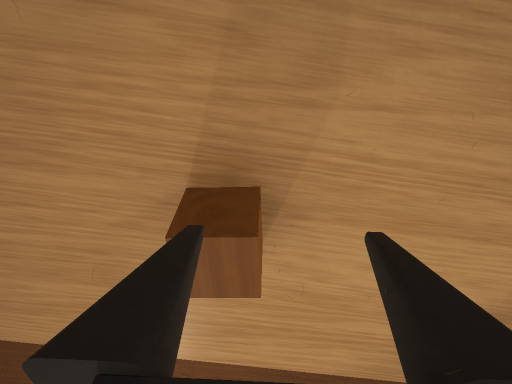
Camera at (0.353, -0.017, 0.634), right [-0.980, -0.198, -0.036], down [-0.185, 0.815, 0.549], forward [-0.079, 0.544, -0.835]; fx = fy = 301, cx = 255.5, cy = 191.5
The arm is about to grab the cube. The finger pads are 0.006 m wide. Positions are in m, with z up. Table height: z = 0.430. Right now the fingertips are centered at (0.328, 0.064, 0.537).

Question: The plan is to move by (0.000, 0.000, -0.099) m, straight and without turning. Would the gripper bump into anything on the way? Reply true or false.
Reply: false

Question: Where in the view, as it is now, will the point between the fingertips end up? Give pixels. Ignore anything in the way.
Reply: (278, 138)

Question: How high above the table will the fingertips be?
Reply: 0.007 m
